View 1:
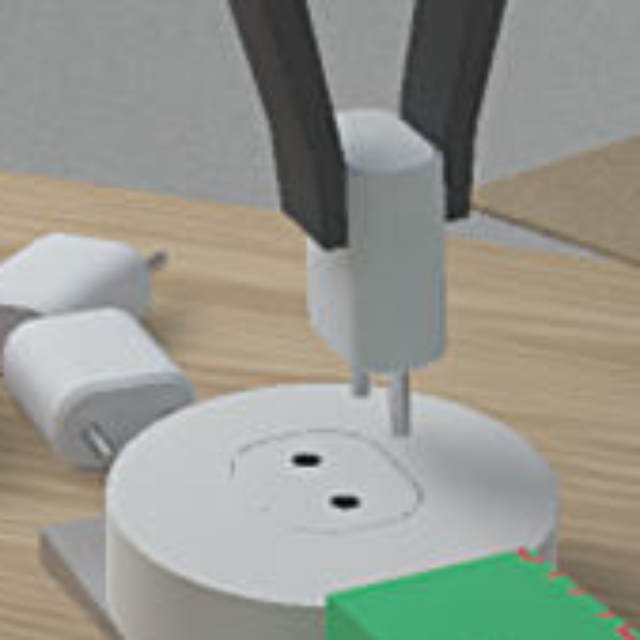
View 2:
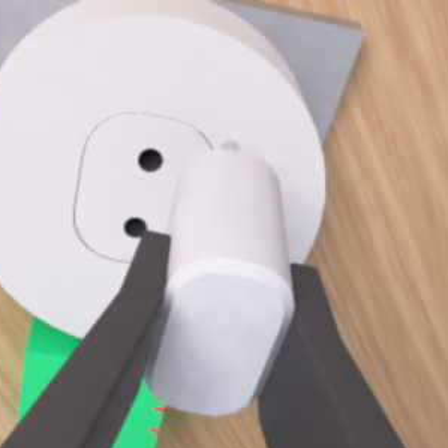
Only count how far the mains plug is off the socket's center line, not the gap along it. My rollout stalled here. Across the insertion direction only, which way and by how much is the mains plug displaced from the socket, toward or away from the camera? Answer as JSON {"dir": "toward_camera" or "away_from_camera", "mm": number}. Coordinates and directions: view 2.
{"dir": "toward_camera", "mm": 5.2}
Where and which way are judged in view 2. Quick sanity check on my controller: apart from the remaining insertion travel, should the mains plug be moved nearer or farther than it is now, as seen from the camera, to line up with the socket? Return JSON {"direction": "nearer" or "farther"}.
{"direction": "farther"}
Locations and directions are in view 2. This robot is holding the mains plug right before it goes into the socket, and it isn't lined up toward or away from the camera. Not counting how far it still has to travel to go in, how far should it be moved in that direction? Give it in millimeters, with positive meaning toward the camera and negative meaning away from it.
-5.2 mm
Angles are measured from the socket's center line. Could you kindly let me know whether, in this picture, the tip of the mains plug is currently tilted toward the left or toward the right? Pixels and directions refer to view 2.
The tip is tilted toward the right.
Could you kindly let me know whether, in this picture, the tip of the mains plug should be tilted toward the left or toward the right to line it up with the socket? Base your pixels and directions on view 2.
The tip should be tilted toward the left.
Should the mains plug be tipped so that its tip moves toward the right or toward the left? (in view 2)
Its tip should move toward the left.
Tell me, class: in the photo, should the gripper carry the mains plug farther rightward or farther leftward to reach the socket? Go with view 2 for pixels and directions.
It should carry it farther leftward.
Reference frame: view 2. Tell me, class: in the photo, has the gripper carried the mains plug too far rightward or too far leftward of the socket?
It has carried it too far rightward.
